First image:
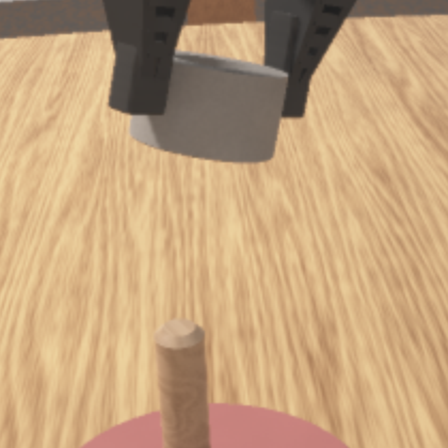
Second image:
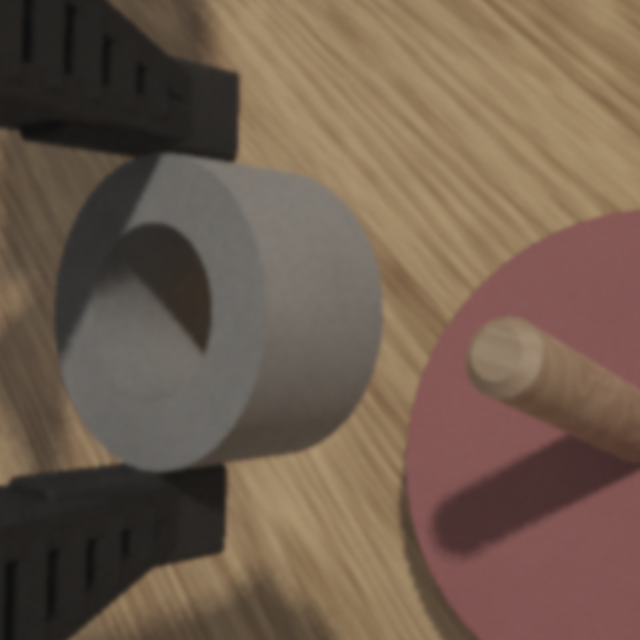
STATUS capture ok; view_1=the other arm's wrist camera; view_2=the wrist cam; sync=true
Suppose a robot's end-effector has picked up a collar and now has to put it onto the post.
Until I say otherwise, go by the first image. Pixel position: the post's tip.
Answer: (178, 327)
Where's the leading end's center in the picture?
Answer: (201, 144)
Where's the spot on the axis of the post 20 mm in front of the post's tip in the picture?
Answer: (173, 250)
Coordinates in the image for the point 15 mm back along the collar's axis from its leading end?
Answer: (212, 75)
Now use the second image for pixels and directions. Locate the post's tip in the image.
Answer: (496, 353)
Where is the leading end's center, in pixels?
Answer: (270, 313)
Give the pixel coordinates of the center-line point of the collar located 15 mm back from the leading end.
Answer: (169, 311)
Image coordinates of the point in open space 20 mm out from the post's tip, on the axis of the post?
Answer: (420, 313)
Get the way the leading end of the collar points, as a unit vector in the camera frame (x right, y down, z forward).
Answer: [0.69, 0.02, 0.73]
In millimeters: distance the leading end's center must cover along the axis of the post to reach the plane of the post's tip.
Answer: 43.9 mm
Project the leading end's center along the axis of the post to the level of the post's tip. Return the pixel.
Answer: (467, 401)
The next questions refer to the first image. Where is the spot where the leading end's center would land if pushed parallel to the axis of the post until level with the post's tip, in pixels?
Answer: (210, 321)
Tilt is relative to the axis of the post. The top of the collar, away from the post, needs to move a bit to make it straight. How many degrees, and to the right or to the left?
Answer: 13° to the left
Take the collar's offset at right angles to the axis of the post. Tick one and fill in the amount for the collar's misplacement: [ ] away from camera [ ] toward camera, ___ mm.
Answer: Away from camera, 1.9 mm
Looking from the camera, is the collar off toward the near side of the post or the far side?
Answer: Far side
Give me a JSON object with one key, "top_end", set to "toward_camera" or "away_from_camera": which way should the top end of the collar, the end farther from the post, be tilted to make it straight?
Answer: {"top_end": "toward_camera"}
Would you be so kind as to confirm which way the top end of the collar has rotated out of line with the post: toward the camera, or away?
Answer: Away
